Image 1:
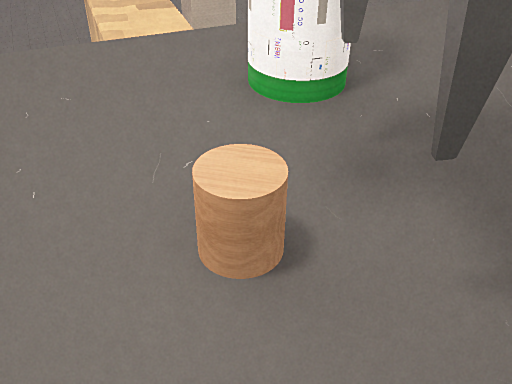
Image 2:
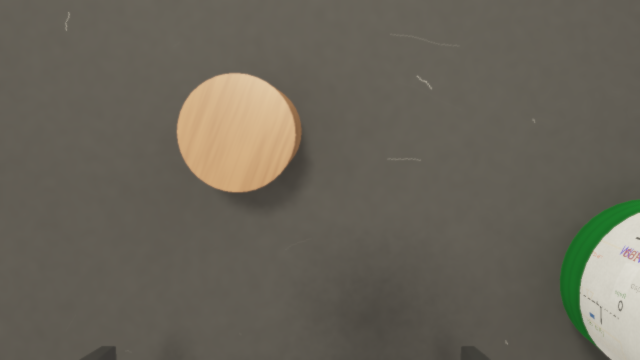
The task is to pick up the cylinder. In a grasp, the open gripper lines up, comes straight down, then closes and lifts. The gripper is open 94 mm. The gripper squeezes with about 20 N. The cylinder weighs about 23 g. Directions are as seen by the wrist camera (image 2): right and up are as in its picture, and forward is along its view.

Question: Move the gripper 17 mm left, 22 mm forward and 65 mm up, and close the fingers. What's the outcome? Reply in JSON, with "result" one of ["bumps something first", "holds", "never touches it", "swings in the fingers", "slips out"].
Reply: {"result": "holds"}

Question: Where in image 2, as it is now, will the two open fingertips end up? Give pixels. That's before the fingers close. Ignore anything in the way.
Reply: (93, 127) and (387, 126)
